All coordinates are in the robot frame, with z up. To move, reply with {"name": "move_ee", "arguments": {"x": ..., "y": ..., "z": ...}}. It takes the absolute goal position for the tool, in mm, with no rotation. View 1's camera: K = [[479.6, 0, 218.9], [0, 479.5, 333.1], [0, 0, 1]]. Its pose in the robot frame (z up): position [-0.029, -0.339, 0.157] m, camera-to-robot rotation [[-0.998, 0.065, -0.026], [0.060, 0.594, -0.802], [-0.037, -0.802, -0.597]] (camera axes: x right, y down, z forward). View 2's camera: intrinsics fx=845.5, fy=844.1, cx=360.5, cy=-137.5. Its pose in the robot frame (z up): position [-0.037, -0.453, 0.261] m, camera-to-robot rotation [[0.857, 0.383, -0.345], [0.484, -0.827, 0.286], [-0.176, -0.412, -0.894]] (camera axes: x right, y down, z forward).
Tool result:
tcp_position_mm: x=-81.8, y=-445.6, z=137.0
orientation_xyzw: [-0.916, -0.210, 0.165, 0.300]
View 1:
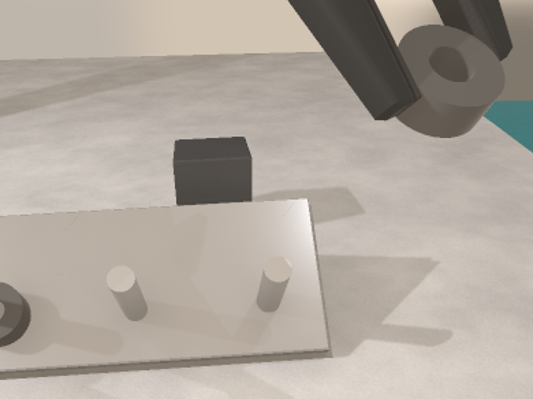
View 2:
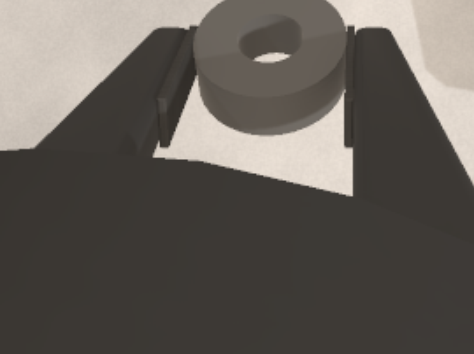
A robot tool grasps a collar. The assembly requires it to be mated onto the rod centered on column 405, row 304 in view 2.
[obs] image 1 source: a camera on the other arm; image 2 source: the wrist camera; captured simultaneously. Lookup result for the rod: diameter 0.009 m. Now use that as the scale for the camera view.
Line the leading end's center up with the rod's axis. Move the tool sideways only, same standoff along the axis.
{"name": "move_ee", "arguments": {"x": -54.4, "y": -435.1, "z": 129.1}}
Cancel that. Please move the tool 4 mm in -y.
{"name": "move_ee", "arguments": {"x": -81.8, "y": -449.6, "z": 137.0}}
